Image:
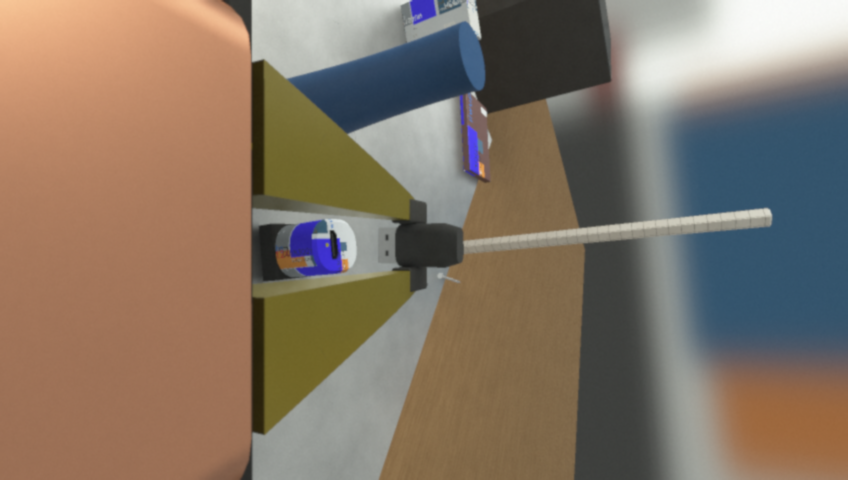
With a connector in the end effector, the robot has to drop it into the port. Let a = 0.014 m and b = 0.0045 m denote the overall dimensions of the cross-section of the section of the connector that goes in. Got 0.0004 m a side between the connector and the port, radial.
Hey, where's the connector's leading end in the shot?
(380, 245)

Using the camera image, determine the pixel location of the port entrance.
(334, 244)

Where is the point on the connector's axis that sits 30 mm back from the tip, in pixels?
(449, 245)

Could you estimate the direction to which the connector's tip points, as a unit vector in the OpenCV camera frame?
[-0.89, 0.01, 0.46]

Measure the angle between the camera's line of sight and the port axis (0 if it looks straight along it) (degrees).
49°

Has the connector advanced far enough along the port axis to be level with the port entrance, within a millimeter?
No

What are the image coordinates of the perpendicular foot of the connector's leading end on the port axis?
(408, 235)

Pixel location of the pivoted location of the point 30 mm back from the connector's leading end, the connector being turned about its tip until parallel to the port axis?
(448, 237)

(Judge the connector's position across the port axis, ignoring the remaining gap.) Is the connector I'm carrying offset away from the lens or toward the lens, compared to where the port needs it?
It's offset toward the lens.

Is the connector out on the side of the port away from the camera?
No

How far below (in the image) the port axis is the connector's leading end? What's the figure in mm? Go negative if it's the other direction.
2.8

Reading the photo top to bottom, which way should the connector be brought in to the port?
Toward the top

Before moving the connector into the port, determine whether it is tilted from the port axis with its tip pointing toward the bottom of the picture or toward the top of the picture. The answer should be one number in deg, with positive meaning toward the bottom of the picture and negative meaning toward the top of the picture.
-5

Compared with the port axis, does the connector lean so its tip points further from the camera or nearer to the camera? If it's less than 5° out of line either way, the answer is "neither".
neither
